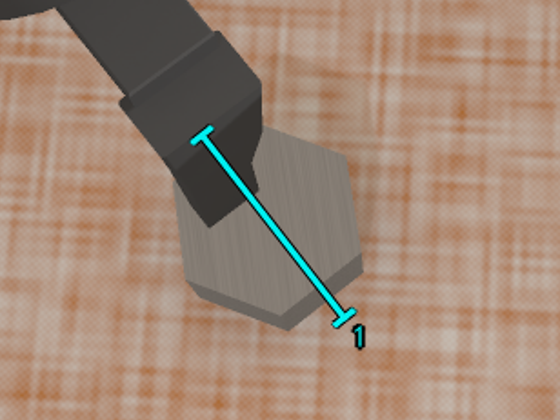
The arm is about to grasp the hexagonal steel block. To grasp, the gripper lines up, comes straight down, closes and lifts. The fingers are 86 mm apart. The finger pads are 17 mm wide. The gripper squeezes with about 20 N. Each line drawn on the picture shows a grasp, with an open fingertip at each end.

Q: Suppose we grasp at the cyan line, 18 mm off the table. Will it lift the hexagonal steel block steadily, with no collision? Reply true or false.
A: true
